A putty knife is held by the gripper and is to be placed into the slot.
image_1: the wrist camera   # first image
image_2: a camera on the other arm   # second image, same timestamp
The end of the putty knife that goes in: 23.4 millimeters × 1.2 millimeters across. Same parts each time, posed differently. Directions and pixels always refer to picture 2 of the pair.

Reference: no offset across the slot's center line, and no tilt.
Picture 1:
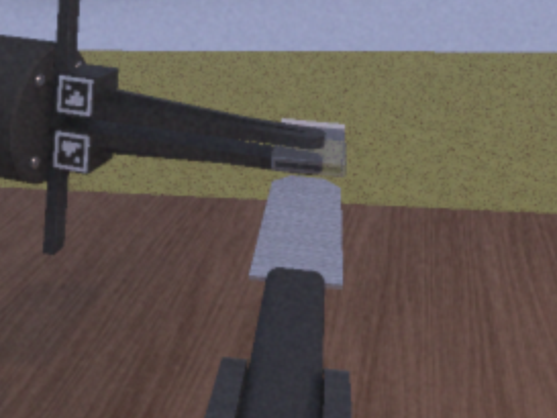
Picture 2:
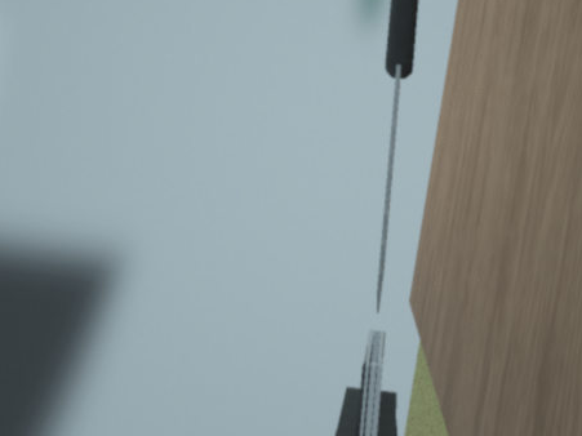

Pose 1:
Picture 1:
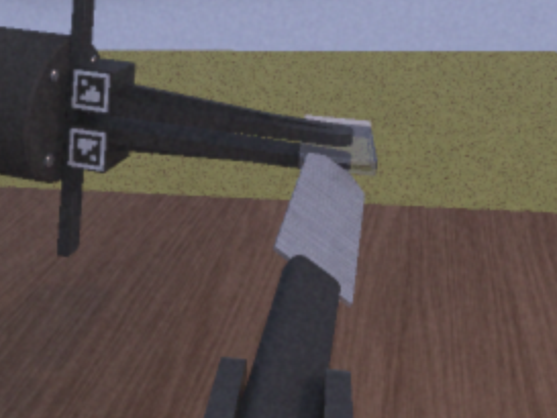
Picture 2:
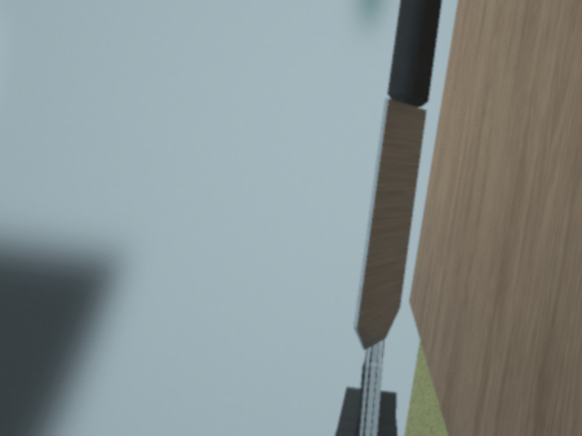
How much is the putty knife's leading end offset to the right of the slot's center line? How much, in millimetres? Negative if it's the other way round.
-0.2
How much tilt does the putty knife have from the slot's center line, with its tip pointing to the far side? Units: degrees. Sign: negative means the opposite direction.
5.1
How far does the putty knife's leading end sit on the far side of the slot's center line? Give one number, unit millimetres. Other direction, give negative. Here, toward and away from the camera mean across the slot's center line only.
-0.1
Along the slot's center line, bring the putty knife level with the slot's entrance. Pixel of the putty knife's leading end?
x=374, y=345

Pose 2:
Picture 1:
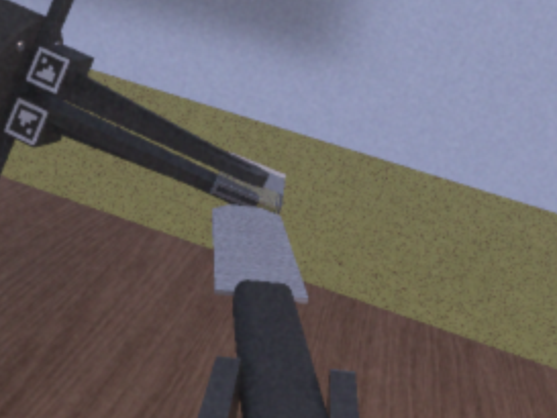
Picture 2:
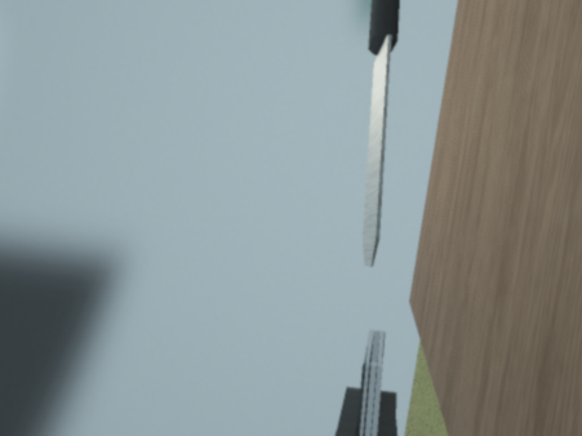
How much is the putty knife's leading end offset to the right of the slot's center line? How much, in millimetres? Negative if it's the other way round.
-4.1
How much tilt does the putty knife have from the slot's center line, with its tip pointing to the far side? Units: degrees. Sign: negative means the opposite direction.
-8.1
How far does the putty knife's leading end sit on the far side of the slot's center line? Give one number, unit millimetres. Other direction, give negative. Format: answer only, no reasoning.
0.2
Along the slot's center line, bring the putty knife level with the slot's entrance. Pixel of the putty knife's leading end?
x=361, y=343

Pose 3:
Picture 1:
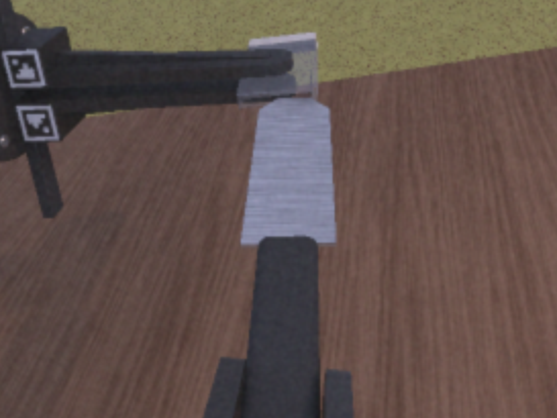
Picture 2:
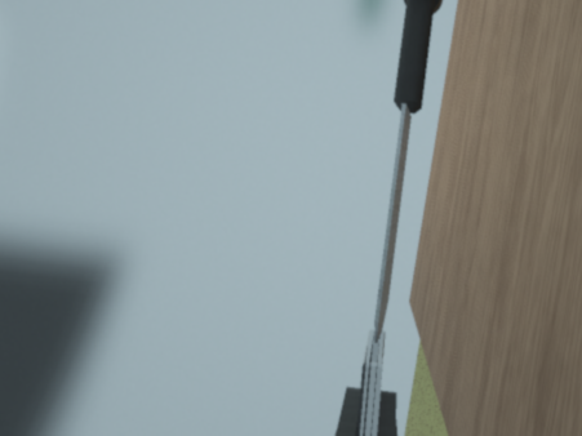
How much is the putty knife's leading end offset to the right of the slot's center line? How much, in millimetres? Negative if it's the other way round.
0.8
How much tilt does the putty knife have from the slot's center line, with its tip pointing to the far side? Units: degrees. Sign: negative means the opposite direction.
0.0
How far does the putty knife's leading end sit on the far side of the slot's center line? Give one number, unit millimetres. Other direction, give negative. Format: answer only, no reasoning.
6.1
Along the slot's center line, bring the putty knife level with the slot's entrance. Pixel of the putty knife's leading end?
x=378, y=338

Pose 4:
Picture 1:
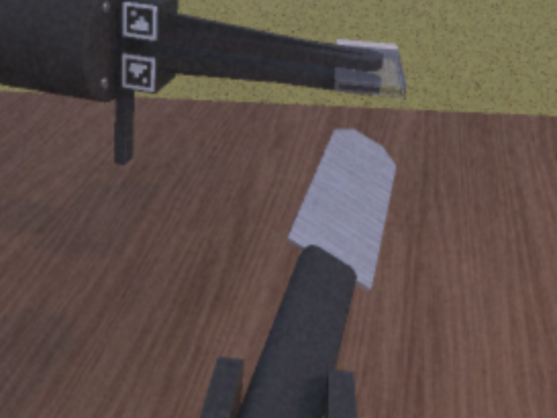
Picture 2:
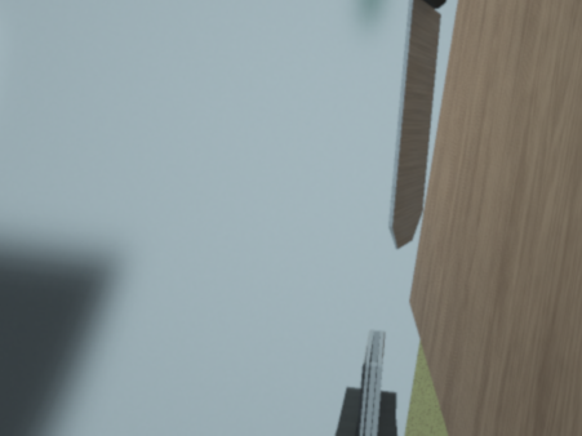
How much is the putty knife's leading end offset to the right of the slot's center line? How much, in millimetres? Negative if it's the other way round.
6.2
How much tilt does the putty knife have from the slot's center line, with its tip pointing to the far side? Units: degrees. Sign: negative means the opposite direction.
9.7
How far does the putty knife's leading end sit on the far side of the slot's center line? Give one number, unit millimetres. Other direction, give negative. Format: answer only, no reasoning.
-1.5
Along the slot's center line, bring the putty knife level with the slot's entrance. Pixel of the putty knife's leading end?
x=396, y=349
